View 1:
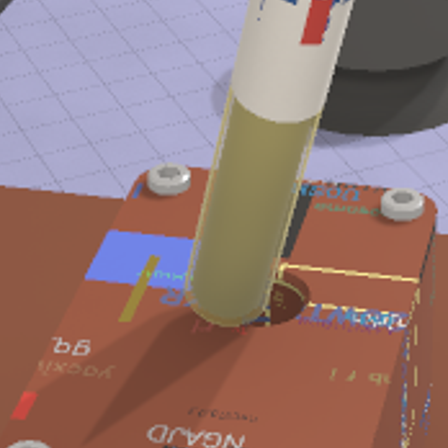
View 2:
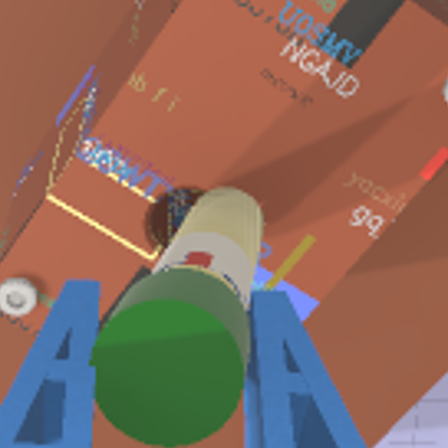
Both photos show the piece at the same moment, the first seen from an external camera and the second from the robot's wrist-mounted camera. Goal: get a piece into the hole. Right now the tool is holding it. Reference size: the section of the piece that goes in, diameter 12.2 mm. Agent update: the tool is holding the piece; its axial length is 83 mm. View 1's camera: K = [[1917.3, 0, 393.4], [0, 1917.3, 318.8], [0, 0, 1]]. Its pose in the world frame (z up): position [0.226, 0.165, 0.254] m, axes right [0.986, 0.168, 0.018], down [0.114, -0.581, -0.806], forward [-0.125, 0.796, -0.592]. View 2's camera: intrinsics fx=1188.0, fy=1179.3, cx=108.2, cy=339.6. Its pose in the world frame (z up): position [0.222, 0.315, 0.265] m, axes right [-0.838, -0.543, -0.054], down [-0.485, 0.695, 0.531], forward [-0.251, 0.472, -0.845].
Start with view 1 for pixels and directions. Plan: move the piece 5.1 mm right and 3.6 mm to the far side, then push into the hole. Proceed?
No. Swing the piece's back end 11.2° left and 13.8° to the far side, pivoting on its tip. Then make that move, and push it straight in.
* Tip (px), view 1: (225, 296)
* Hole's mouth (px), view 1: (260, 296)
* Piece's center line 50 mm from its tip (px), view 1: (291, 36)
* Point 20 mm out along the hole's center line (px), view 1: (257, 180)
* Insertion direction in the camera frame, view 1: [-0.02, 0.81, 0.59]
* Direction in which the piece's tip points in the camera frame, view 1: [-0.23, 0.64, 0.74]
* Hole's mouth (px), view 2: (188, 225)
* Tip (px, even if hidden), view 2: (226, 224)
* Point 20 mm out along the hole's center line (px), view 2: (188, 285)
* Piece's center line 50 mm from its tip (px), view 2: (197, 294)
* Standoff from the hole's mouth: 2.8 mm
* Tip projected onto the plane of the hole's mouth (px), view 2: (225, 216)
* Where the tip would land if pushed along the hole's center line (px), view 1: (225, 312)
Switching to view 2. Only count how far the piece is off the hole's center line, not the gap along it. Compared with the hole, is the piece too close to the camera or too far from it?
Too close
